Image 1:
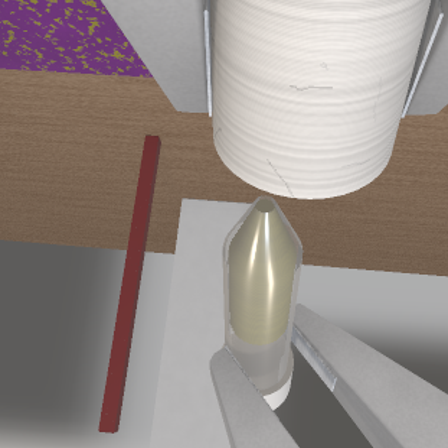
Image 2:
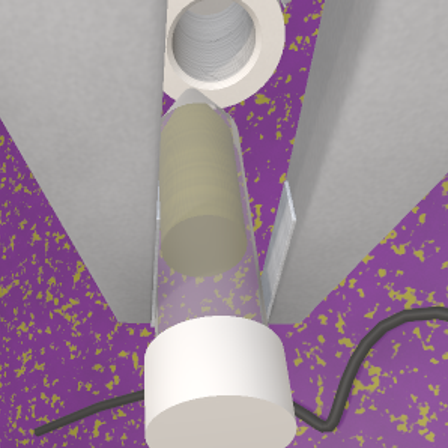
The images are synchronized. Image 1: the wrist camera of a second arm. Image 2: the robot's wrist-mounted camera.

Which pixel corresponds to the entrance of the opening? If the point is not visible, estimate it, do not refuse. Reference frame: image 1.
(302, 133)

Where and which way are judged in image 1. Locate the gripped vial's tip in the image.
(265, 203)

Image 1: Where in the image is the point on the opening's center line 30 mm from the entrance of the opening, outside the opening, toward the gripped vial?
(291, 231)

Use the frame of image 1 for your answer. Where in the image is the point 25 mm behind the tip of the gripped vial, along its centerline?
(261, 268)

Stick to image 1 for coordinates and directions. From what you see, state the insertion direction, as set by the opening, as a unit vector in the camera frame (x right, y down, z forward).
[0.02, -0.72, -0.70]

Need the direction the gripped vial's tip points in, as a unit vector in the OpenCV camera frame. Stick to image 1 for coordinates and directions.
[0.01, -0.68, -0.73]

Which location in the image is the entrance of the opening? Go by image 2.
(213, 44)

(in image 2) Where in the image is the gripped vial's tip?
(191, 97)

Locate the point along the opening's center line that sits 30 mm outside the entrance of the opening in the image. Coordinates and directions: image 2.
(219, 111)

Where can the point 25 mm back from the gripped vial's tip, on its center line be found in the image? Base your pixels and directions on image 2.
(196, 165)

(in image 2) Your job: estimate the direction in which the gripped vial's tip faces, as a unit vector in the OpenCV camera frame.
[0.00, -0.82, 0.58]

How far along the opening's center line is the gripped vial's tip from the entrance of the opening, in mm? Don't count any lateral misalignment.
20 mm

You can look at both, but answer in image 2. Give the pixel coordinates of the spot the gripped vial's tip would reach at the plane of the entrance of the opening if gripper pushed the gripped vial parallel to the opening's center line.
(189, 55)

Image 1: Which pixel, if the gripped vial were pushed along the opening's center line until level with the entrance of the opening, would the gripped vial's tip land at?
(269, 135)

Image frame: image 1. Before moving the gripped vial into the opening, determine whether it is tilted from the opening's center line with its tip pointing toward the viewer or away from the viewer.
toward

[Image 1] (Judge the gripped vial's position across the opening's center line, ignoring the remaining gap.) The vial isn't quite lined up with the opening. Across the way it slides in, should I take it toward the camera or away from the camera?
away

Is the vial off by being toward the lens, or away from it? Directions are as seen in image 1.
Toward the lens, 2 mm.

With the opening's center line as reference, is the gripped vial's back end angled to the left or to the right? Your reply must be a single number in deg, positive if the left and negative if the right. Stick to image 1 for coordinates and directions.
0

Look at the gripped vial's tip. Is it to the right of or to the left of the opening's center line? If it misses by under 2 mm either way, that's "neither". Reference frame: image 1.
left

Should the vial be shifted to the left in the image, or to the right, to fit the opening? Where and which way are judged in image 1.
It should be shifted to the right.
